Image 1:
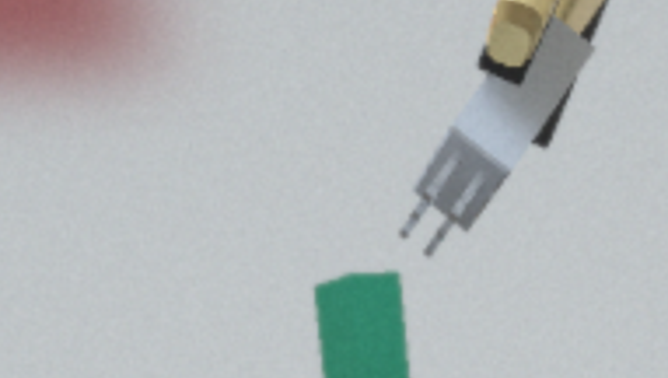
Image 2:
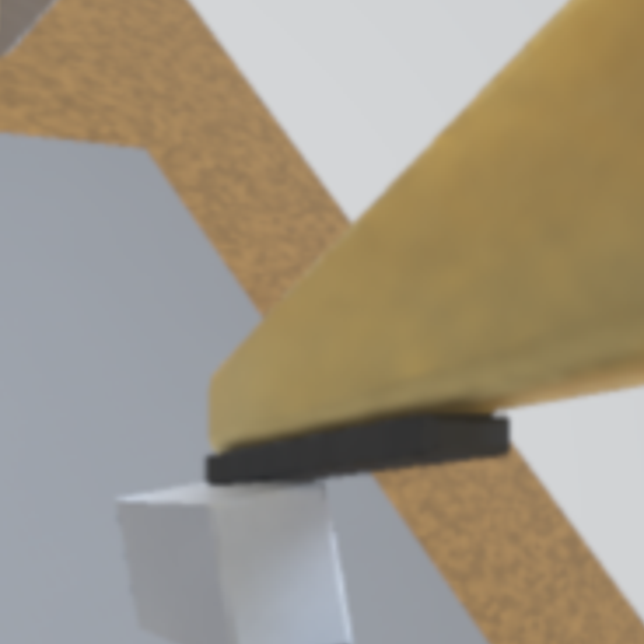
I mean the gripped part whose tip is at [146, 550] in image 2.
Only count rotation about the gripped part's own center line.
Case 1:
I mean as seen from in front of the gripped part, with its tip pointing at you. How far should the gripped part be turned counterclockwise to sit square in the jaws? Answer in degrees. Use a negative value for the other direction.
11

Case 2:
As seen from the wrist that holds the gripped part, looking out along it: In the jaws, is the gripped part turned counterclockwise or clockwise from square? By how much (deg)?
Counterclockwise, 11 degrees

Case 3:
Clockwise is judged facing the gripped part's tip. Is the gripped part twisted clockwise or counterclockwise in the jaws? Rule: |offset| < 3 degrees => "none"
Clockwise

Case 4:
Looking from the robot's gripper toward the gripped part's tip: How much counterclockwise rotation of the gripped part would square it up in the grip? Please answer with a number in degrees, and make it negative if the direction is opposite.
-11
